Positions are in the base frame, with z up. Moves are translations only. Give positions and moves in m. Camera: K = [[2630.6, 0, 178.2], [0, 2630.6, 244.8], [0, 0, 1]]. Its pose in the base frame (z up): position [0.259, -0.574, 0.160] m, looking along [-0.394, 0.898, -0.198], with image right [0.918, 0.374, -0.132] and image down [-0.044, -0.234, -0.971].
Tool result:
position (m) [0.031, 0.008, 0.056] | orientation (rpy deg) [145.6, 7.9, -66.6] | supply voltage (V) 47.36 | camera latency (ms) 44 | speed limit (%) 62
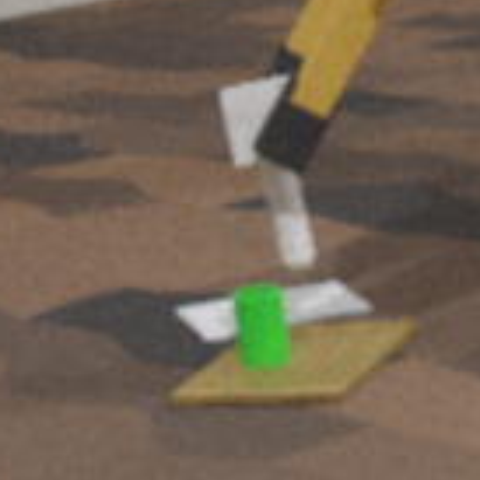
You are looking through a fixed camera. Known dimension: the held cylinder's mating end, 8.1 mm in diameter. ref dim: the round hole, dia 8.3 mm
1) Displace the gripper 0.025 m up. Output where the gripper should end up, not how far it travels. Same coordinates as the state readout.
[0.031, 0.008, 0.081]
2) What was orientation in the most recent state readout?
[145.6, 7.9, -66.6]
